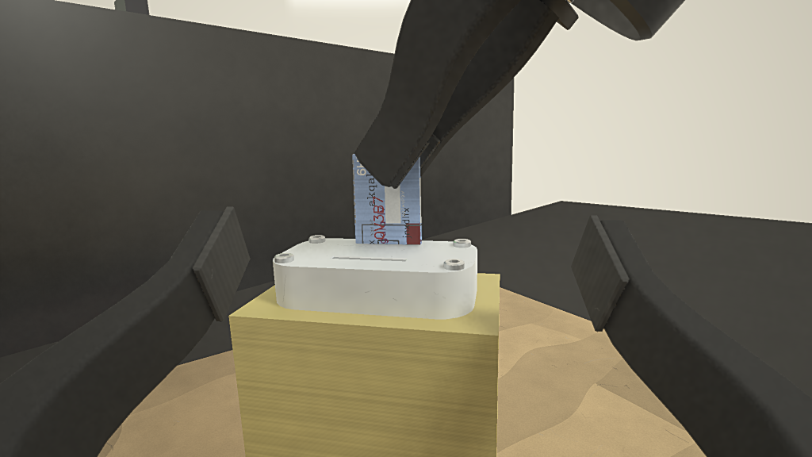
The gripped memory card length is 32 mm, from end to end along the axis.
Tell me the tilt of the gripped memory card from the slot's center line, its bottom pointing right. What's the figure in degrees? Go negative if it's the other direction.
-1

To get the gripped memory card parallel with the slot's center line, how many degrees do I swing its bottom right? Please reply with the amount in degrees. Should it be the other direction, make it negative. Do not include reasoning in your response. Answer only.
1

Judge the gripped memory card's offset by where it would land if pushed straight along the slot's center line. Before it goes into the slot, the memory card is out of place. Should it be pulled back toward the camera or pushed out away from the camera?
Pulled back

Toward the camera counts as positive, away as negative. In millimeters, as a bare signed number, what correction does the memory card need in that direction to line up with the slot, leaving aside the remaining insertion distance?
16.1

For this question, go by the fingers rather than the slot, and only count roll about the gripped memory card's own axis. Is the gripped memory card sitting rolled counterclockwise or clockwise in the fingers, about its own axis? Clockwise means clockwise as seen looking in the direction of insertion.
counterclockwise

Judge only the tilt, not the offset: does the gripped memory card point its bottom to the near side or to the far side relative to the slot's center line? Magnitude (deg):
near side, 5°

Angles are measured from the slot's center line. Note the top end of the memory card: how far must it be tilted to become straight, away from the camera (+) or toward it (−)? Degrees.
-5°
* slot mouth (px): (368, 258)
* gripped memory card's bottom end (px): (388, 243)
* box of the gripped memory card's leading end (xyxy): [355, 242, 421, 245]
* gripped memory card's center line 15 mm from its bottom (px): (387, 201)
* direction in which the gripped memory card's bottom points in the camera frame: [0.02, 0.99, 0.12]
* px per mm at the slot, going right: 3.2

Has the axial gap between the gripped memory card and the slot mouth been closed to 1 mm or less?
yes
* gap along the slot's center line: 0.4 mm
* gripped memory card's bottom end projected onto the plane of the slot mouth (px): (388, 244)
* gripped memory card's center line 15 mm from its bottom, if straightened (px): (386, 202)
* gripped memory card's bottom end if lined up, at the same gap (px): (368, 257)
